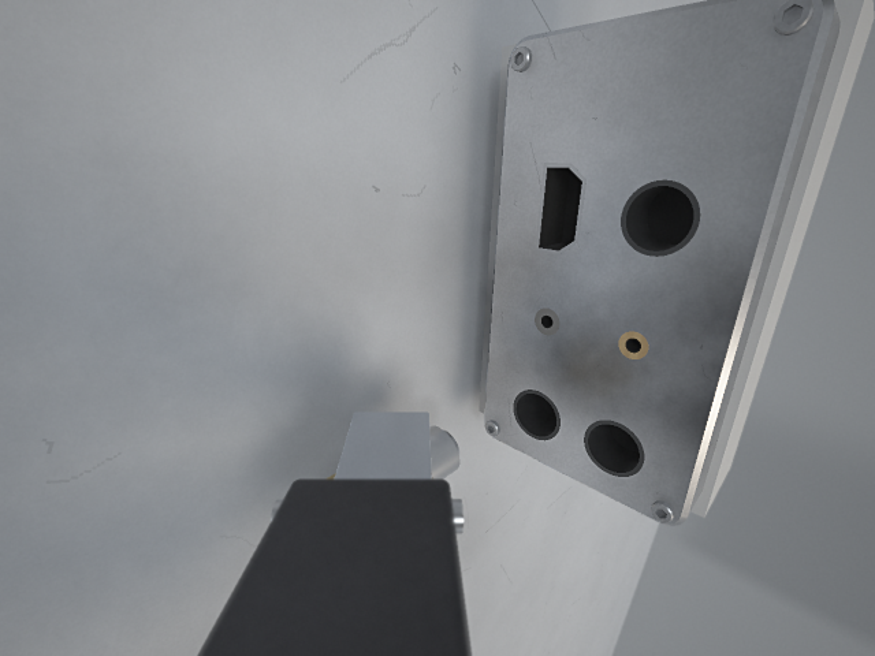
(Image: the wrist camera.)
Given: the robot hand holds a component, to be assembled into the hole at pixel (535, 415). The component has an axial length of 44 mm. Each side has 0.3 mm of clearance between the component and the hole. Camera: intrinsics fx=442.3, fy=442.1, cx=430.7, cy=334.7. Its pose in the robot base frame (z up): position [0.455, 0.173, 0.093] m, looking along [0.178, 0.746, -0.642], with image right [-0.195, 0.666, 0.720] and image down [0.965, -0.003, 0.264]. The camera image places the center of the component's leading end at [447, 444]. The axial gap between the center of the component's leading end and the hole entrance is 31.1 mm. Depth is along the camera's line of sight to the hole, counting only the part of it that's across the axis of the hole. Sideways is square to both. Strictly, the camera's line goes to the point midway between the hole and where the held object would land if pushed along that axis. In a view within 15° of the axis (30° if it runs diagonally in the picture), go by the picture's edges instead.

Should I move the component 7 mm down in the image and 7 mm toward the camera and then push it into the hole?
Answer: No. Tilt the component's tail end 8 degrees toward the camera, pivoting on its leading end. Then make that move, and push it straight in.
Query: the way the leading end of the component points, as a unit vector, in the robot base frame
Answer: [-0.37, 0.93, 0.09]
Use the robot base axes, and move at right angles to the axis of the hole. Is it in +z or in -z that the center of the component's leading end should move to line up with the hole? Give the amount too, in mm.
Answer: +z, 10 mm
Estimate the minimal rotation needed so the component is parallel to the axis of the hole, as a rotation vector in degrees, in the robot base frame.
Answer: [-5, -1, -7]
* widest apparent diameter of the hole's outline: 48 px
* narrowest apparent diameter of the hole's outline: 35 px
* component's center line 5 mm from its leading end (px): [434, 453]
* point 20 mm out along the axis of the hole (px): [498, 441]
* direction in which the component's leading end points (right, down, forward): [0.75, -0.33, 0.57]
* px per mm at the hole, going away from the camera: 2.4
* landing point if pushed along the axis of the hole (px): [510, 405]
